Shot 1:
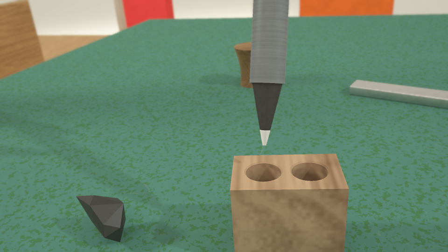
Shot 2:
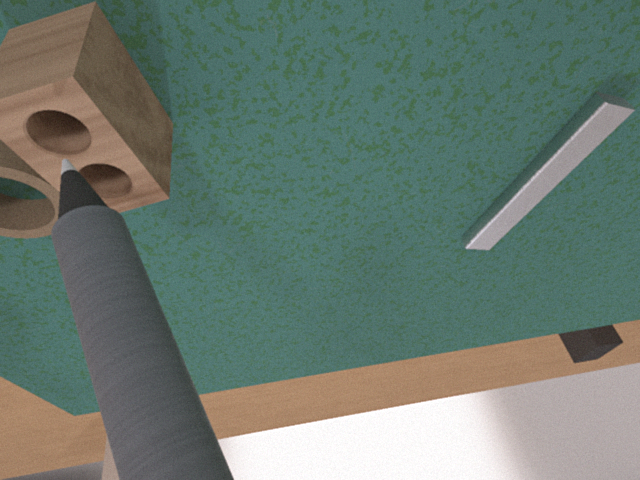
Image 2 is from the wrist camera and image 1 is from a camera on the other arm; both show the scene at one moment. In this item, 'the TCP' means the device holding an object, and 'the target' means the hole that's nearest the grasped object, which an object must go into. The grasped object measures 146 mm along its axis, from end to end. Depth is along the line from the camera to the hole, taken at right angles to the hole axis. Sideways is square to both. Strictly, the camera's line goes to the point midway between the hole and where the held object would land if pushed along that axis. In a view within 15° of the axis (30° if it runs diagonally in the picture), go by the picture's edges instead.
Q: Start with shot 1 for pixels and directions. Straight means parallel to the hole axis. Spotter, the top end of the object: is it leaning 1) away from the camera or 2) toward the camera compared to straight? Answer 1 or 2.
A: 1
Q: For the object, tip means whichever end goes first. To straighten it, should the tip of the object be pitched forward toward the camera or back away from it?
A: The tip should be pitched back away from the camera.
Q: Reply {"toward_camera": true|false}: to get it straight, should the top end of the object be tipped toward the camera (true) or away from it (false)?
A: {"toward_camera": true}
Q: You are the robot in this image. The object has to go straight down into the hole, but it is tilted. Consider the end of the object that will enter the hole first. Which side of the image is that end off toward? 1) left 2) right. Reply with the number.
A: 1
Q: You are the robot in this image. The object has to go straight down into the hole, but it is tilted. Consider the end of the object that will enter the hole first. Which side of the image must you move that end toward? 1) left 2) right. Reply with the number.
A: 2
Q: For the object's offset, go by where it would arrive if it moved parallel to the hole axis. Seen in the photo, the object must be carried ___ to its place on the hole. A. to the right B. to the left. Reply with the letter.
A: B
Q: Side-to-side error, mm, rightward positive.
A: 0.8 mm
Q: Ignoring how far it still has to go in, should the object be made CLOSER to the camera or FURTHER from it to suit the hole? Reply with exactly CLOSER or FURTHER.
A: CLOSER
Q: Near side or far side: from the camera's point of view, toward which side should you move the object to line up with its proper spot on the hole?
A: Near side
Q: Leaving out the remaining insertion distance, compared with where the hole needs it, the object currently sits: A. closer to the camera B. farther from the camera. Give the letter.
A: B
